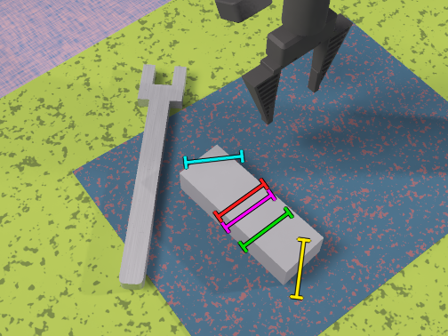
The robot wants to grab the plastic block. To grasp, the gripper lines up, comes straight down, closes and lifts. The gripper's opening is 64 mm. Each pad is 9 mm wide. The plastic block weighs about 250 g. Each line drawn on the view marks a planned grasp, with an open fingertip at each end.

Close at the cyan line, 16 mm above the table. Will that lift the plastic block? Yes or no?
No
